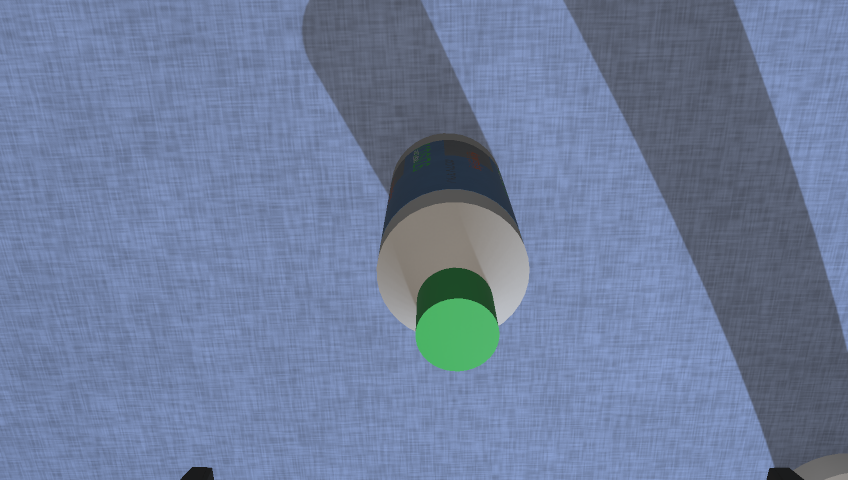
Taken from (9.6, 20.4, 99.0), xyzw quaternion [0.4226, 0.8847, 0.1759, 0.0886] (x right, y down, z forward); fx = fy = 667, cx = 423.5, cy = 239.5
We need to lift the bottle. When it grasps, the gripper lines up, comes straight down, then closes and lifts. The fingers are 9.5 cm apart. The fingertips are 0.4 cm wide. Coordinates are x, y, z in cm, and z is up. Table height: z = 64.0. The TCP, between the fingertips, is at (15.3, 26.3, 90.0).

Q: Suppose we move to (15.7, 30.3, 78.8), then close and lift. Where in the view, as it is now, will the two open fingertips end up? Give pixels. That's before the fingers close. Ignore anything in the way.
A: (403, 308) and (680, 308)

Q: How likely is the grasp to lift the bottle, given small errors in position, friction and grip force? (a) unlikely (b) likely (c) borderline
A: c
